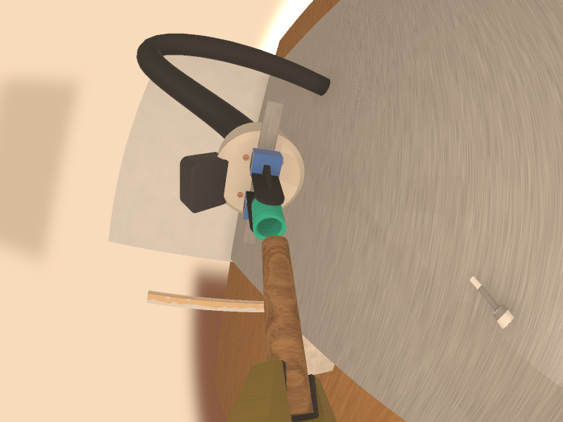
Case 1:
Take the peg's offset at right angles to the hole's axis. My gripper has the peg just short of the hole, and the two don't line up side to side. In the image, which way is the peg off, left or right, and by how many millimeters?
Right, 2 mm
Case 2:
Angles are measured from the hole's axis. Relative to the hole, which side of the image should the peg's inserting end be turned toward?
Left
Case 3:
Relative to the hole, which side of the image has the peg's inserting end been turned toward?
Right
